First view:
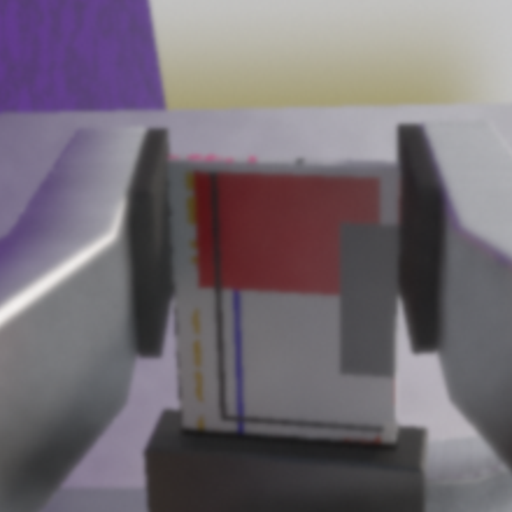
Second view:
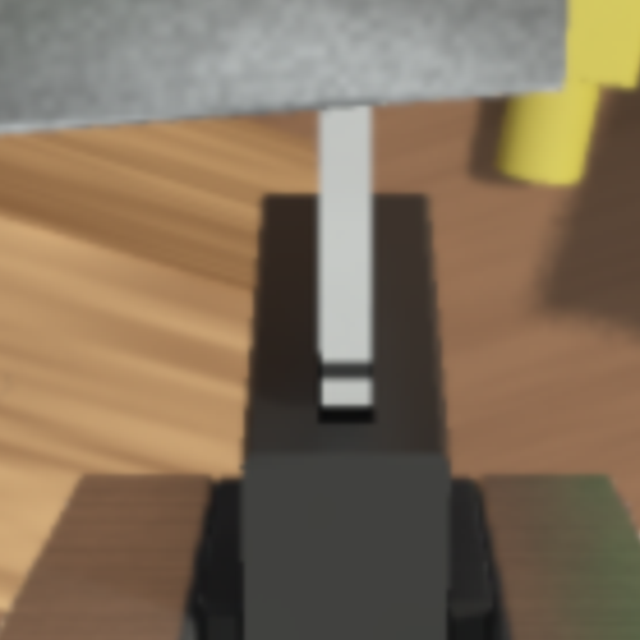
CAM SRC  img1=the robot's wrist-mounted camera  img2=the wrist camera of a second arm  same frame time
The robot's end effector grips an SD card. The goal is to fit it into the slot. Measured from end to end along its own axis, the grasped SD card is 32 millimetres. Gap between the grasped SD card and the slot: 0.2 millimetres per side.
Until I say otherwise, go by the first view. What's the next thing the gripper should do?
It's lined up and straight, so push it straight in.
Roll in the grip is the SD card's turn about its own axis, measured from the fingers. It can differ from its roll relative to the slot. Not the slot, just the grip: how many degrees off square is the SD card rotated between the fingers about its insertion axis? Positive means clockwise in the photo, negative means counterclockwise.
9.2°
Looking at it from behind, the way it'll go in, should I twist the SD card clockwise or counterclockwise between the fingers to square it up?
counterclockwise
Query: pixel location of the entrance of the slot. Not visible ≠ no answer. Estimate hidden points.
(287, 436)
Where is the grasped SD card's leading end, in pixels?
(287, 431)
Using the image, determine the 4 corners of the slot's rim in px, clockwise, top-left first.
(183, 422), (397, 438), (396, 450), (178, 434)
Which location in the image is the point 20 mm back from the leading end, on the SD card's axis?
(284, 267)
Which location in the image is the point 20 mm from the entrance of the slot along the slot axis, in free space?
(284, 273)
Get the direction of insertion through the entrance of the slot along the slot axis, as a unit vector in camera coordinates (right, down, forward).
[0.03, 0.93, 0.37]
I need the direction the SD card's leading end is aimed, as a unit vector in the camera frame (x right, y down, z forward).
[0.03, 0.93, 0.37]
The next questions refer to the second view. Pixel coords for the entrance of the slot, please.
(345, 309)
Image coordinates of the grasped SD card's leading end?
(345, 296)
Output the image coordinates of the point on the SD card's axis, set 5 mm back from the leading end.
(345, 197)
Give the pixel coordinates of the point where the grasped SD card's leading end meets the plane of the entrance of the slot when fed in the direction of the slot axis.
(345, 309)
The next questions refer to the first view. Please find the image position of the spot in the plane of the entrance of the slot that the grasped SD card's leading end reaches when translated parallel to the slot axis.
(287, 436)
